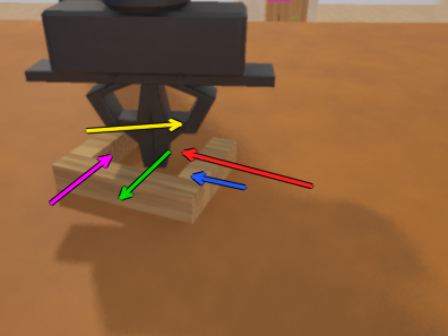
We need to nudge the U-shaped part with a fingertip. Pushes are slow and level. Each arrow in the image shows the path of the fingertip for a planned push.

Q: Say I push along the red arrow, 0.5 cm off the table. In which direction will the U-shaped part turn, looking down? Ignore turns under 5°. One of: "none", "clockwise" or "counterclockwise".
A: counterclockwise
